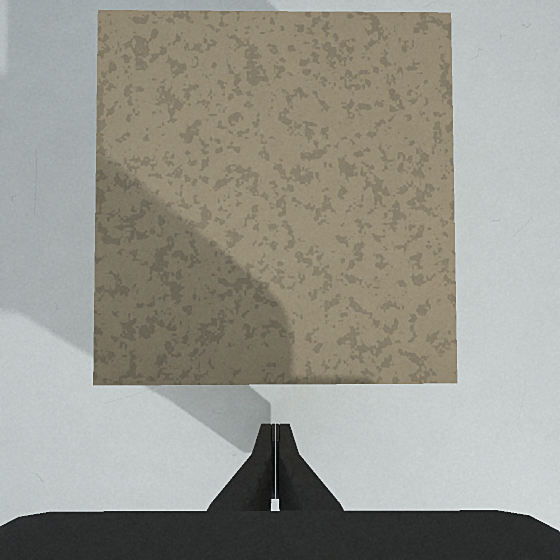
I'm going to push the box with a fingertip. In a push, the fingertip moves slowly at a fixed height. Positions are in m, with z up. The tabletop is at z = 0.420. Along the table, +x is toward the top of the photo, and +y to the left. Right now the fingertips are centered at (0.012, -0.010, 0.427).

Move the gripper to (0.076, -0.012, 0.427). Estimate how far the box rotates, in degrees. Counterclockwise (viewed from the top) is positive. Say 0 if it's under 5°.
0

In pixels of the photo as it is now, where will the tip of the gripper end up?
(280, 282)

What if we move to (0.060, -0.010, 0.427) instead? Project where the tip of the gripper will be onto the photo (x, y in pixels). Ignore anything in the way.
(275, 323)
